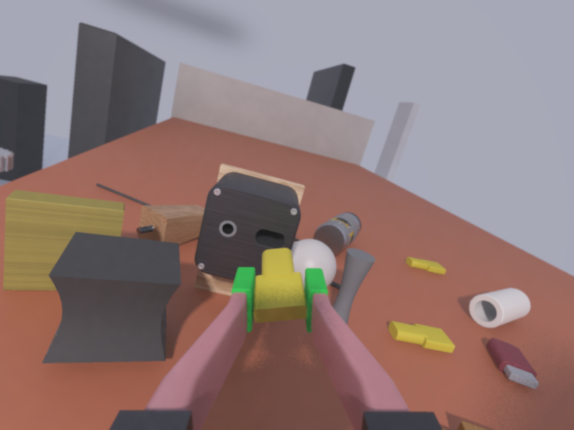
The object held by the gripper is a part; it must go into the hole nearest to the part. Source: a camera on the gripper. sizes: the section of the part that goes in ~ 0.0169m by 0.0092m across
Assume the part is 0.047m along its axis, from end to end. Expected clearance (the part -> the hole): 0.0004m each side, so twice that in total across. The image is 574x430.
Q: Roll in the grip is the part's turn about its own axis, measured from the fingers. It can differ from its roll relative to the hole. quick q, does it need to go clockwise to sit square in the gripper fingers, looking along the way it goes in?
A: yes

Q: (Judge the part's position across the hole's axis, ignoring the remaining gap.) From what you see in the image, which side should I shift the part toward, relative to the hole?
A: The left

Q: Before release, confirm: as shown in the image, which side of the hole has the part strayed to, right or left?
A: Right

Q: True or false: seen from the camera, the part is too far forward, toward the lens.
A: False

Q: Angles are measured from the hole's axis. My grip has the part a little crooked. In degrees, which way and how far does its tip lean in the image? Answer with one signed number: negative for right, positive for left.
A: 3.3°

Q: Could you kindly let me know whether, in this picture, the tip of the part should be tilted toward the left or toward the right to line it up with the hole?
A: The tip should be tilted toward the right.

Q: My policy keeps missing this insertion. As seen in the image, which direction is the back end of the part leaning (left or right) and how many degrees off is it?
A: Right, 3.3 degrees

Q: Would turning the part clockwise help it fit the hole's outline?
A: Yes.

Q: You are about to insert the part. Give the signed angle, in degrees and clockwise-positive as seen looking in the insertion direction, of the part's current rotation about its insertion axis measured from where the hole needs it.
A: -19.4°

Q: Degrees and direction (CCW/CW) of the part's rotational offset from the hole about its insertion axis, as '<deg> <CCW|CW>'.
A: 19.4 CCW

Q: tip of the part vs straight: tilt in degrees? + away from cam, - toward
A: -8.2°
